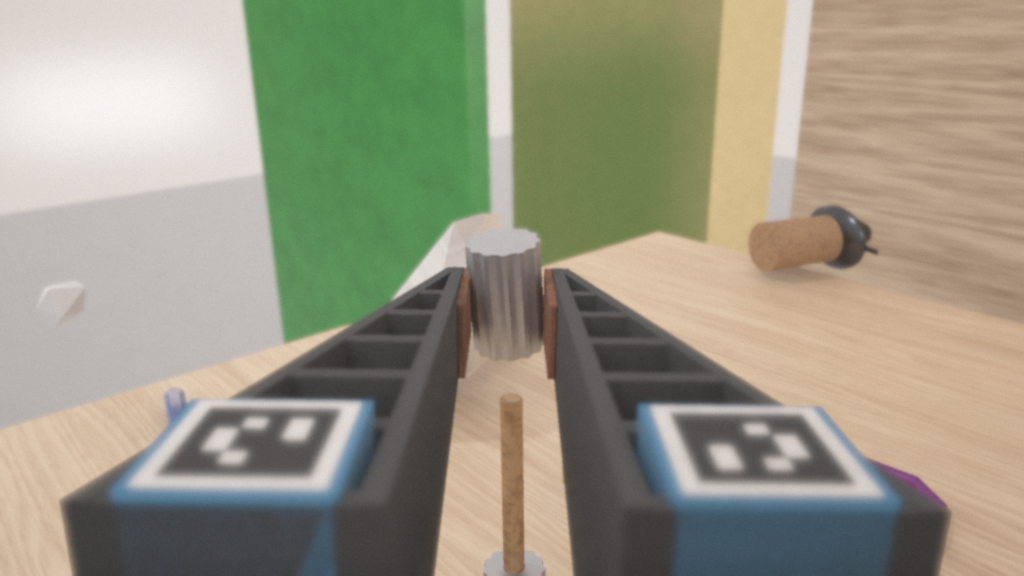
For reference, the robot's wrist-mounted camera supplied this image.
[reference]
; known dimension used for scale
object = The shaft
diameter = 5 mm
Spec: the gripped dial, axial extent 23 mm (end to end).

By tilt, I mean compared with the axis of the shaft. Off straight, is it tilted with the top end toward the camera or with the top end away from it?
Top toward

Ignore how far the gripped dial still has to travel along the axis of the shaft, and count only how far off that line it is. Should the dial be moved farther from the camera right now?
Yes

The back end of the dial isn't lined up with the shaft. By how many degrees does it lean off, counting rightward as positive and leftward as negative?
-3°
